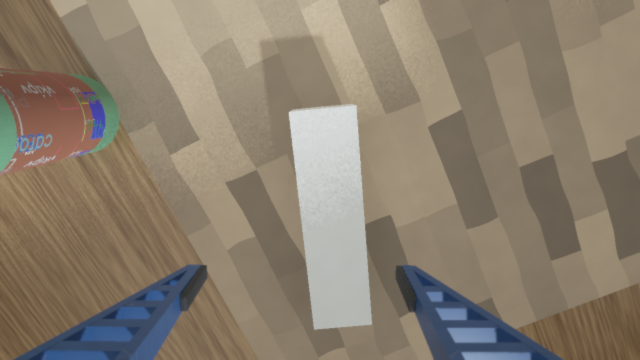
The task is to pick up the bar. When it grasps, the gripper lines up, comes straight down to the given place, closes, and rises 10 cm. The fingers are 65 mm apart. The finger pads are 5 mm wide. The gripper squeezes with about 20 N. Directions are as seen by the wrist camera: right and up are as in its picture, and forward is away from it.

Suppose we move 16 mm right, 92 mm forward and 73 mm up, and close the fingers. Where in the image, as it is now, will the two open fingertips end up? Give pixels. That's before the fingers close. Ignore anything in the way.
(281, 112) and (388, 112)

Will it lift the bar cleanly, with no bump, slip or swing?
Yes
